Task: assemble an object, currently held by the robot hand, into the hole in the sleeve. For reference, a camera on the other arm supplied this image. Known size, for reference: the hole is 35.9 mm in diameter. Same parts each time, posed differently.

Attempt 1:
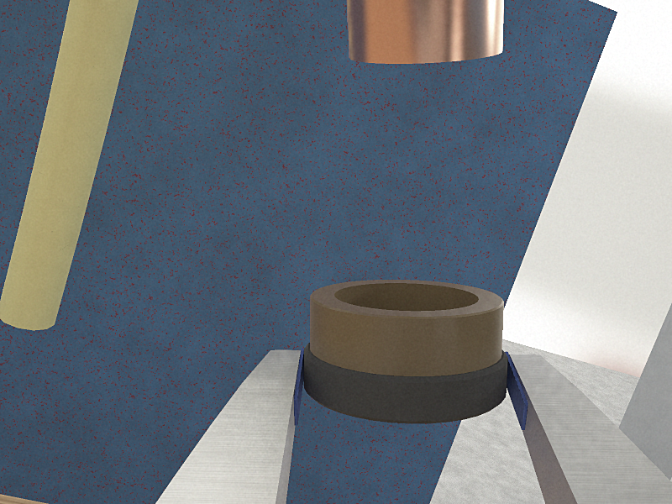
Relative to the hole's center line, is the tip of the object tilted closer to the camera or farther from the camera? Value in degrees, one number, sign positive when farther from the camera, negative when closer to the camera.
14

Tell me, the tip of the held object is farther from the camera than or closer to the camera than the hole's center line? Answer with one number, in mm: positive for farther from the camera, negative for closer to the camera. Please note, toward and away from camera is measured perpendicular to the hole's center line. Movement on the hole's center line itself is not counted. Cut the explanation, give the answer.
-4.1

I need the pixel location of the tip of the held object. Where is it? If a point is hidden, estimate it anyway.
[424, 53]

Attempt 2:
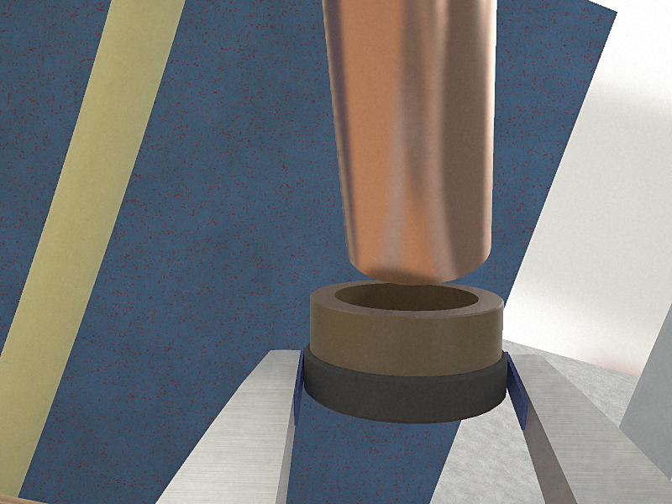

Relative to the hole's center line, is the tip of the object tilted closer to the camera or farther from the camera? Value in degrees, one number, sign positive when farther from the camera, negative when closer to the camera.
24

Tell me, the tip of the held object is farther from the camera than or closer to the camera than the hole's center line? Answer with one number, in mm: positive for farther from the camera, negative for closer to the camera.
-0.4

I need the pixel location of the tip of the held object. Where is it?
[417, 245]

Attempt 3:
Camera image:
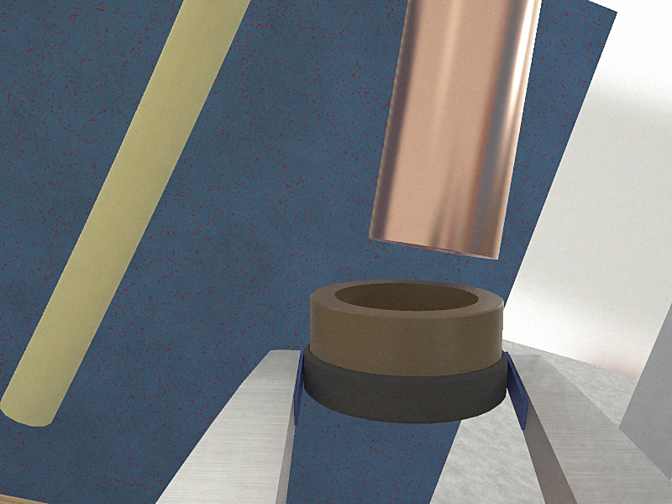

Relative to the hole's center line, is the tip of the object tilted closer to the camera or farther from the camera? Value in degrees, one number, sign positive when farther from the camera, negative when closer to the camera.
-9

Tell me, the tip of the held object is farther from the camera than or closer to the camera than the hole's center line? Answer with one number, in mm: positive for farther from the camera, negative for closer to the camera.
17.5

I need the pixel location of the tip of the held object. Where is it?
[432, 248]

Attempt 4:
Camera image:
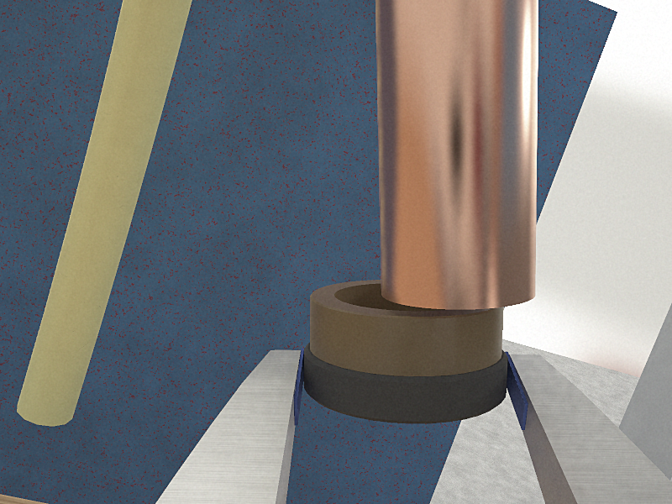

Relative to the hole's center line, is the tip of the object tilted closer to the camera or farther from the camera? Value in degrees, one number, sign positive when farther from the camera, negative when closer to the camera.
1

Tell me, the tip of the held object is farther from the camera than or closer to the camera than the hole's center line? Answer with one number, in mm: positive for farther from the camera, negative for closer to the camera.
-10.3

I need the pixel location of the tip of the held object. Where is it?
[457, 292]

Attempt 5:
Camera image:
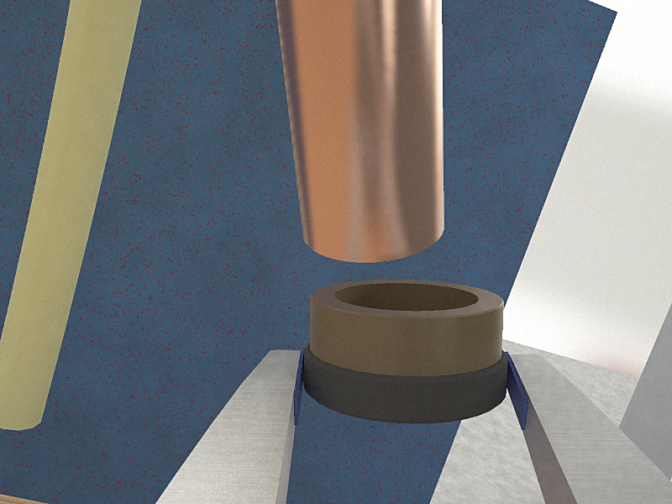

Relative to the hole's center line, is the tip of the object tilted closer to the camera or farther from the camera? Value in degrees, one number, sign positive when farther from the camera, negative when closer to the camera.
21

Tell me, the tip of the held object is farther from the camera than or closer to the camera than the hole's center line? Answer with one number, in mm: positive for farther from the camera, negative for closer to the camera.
1.6

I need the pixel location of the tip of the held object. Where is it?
[372, 227]

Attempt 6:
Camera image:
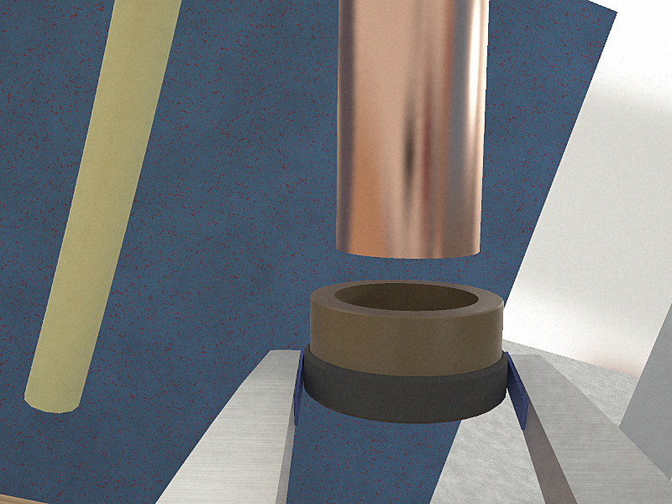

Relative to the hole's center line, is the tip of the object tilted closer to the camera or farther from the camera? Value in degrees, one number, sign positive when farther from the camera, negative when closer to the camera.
0

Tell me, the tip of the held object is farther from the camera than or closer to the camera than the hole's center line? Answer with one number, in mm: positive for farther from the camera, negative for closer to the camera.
0.0

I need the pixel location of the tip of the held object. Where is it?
[407, 248]
